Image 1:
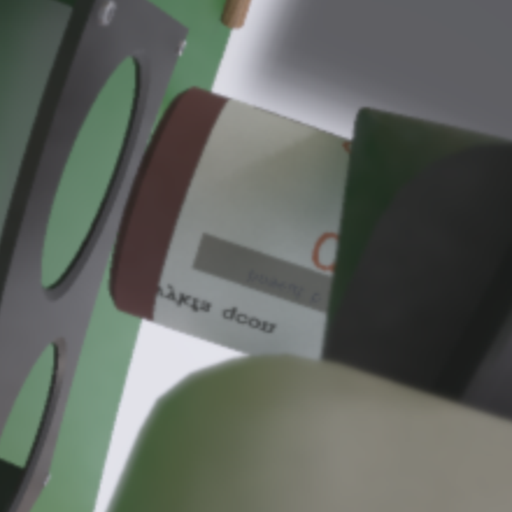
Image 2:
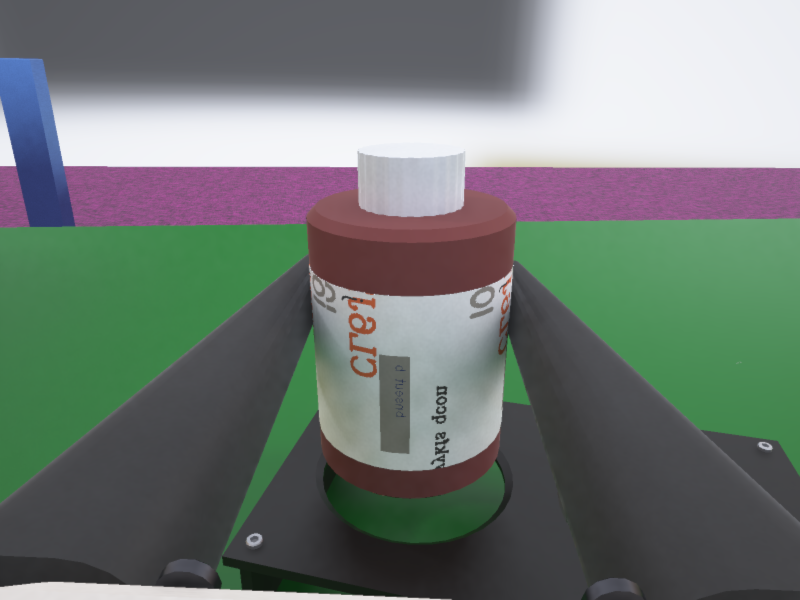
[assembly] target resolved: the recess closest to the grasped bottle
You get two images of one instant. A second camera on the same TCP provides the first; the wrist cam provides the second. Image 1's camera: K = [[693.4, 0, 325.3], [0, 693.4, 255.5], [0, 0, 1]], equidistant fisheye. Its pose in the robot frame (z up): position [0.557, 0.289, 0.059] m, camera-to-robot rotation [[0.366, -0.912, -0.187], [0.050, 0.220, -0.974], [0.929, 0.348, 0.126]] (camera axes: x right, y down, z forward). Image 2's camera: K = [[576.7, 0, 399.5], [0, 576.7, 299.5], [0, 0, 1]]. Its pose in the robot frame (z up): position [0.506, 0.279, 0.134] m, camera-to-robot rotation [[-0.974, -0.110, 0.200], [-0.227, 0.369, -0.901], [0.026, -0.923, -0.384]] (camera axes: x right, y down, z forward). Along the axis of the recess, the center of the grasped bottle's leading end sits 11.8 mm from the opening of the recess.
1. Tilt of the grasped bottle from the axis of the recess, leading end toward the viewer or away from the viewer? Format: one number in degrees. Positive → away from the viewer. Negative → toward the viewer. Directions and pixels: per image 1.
1
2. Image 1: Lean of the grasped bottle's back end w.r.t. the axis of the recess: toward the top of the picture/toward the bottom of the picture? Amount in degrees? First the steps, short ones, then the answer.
Leading end at (148, 195)
30 mm back along its center line: (289, 244)
If it were straight, that would be at (288, 247)
The difference has a component of 4.1 px toward the top of the picture
At about 5.0 px/mm, that's 4.1 / 5.0 = 0.8 mm
Its back end leans asin(0.8 / 30) = 2° that way, so its leading end points toward the bottom of the picture
Answer: 2° up
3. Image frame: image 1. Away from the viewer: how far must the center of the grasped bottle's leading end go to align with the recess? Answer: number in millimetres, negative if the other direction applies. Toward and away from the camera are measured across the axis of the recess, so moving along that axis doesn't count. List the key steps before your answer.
Image 1: leading end at (148, 195), recess at (99, 176)
Image 2: leading end at (410, 442), recess at (414, 469)
Let g be the gap along the axis, d the offset away from image 1's camera, and s the offset downward in image 1
s ≈ 0.1 mm
In image 1 it looks 10.7 mm out along the axis: 0.98 g + 0.22 d = 10.7
In image 2 it looks 6.8 mm out along the axis: 0.78 g + 0.58 d - 0.23 s = 6.8
Solving: g = 11.9 mm, d = -4.2 mm
Answer: 4.2
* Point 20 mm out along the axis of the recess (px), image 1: (187, 209)
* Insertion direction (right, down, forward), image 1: [-0.93, -0.35, -0.13]
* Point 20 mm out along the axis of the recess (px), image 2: (416, 408)
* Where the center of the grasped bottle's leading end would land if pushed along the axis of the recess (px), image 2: (408, 478)
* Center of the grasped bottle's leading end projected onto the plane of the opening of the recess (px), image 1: (94, 175)
